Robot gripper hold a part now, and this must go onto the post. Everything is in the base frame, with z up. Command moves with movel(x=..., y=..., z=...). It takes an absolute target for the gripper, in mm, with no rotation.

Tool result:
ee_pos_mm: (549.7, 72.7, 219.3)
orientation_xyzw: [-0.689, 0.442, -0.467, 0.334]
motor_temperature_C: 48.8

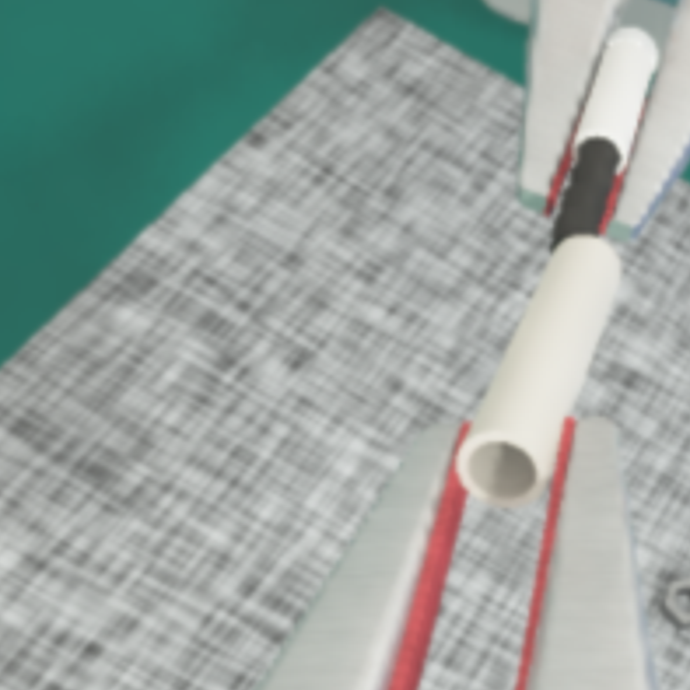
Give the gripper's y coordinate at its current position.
72.7 mm
